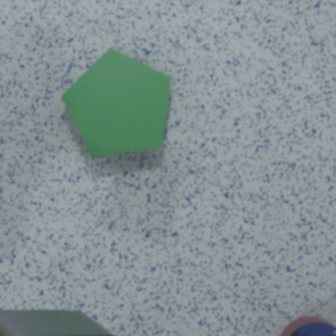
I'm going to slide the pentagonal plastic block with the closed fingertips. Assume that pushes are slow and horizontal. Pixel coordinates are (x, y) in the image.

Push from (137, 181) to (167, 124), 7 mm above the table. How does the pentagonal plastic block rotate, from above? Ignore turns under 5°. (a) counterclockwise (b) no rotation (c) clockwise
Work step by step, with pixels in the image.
In the image, it goes mostly up.
The center of mass is at (119, 106).
The push's line passes right of the center of mass.
Pushing up, right of the center of mass, turns it counterclockwise.
Answer: a
